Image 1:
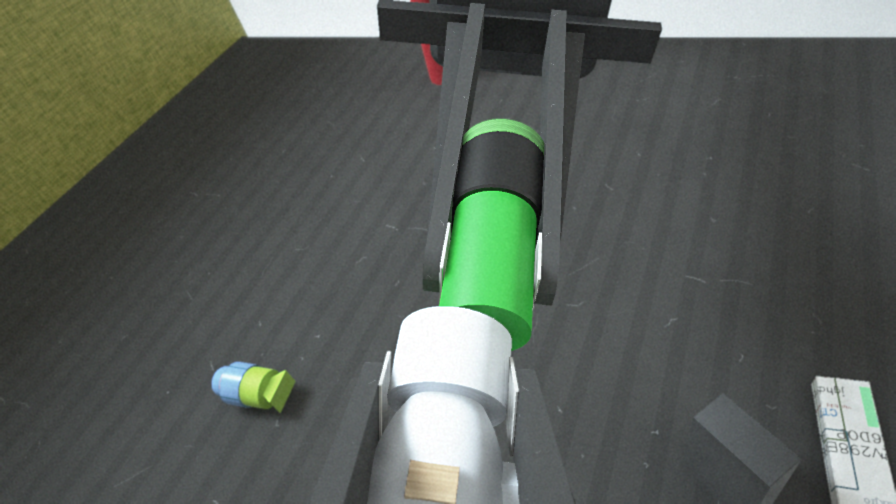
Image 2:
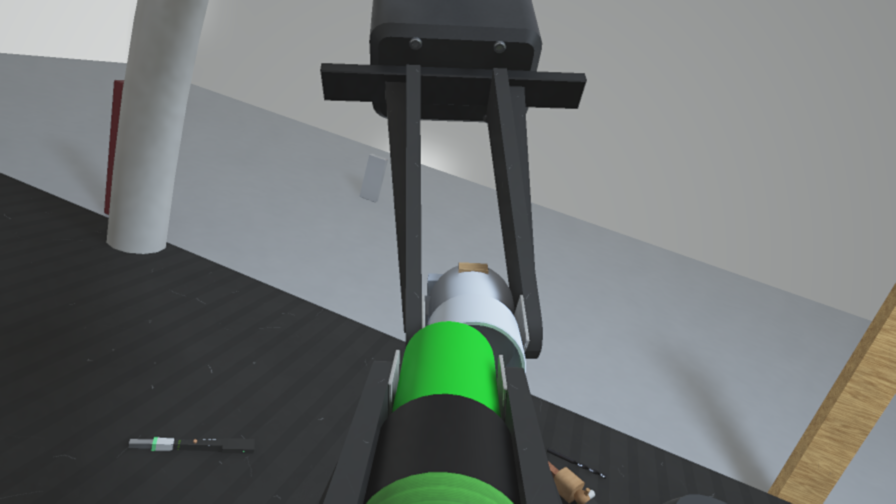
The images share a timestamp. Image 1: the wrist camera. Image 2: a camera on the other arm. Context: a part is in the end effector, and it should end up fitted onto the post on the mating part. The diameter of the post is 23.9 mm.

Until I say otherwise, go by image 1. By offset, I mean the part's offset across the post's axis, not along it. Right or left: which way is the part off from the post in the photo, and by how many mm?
Left, 6.6 mm
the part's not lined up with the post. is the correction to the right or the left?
to the right
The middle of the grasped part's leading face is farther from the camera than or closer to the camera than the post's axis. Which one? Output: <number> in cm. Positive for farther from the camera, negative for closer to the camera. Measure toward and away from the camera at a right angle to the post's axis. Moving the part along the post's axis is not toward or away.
0.24
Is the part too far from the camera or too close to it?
Too far from the camera, by 2.4 mm.
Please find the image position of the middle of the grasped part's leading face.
(456, 336)
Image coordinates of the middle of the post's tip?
(483, 330)
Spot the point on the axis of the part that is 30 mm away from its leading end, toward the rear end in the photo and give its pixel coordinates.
(439, 455)
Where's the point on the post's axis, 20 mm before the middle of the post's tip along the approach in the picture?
(475, 406)
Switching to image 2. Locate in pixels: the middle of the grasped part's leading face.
(473, 369)
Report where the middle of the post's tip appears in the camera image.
(448, 362)
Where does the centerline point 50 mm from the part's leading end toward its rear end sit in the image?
(470, 298)
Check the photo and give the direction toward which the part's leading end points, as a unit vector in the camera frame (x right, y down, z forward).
[-0.02, 0.30, -0.95]
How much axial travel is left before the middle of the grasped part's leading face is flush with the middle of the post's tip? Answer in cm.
0.14 cm
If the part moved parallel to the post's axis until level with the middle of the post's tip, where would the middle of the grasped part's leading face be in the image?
(473, 371)
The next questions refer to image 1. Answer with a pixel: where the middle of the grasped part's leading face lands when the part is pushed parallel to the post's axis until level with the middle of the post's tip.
(456, 331)
